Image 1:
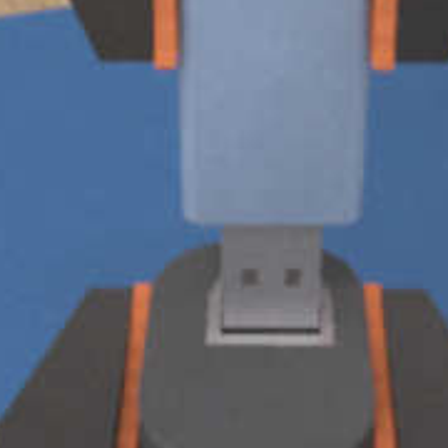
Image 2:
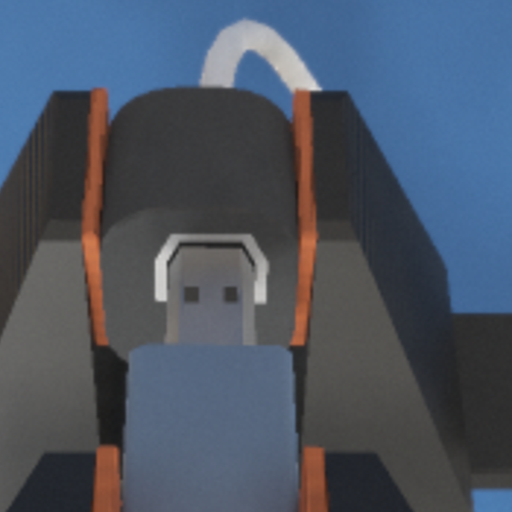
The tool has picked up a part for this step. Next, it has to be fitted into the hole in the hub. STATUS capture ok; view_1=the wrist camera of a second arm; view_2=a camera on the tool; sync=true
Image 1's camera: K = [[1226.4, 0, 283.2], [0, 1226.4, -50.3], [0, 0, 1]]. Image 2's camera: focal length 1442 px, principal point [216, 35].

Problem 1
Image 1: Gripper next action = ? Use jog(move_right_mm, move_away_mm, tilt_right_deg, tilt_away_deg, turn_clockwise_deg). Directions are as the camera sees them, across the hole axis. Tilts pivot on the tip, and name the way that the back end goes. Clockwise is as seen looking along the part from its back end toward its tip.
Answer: jog(0.0, 0.0, 0, 0, 0)
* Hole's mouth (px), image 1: [270, 302]
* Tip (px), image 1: [270, 299]
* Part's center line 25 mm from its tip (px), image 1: [273, 50]
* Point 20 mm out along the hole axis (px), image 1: [272, 108]
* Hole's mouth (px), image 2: [210, 268]
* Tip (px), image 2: [210, 271]
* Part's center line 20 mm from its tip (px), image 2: [210, 458]
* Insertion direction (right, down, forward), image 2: [0.00, -0.66, 0.75]
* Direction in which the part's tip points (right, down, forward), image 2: [0.00, -0.66, 0.75]
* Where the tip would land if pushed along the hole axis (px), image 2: [210, 268]
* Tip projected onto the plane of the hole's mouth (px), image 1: [270, 302]
